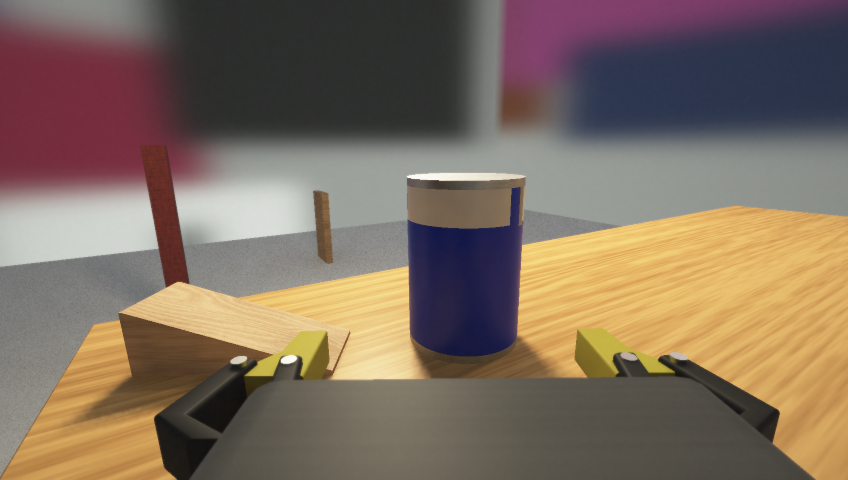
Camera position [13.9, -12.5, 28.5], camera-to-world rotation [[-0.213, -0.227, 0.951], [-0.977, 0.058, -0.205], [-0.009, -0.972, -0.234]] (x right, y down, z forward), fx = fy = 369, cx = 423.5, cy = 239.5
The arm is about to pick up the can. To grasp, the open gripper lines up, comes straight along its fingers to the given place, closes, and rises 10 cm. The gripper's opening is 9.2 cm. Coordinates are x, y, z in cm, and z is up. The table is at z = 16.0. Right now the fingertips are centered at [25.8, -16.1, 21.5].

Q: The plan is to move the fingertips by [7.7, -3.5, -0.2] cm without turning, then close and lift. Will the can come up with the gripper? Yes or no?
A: No

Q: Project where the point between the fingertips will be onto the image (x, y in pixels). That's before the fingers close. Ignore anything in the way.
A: [471, 276]

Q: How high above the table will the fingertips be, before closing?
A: 5.3 cm

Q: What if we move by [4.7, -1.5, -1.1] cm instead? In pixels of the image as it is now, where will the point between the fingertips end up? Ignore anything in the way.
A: [453, 316]

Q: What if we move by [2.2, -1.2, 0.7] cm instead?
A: [465, 302]
